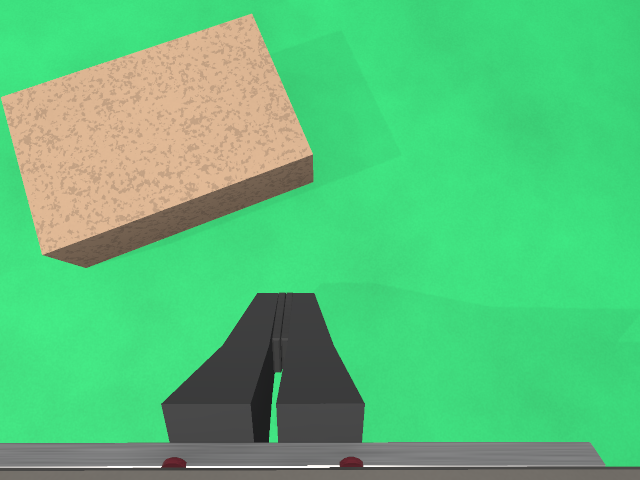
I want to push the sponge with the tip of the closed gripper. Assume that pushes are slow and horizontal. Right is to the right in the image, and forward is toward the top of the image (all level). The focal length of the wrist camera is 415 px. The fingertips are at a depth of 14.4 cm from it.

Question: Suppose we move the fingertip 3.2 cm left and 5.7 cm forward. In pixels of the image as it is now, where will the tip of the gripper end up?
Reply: [204, 155]

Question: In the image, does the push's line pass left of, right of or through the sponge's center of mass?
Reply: Right of it

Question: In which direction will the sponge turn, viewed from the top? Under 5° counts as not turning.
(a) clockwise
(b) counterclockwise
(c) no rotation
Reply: b

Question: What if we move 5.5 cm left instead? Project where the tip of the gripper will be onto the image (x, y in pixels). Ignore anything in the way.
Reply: [127, 307]

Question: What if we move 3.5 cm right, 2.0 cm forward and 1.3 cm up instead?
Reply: [391, 243]

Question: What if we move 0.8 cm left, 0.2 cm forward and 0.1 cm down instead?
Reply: [265, 303]
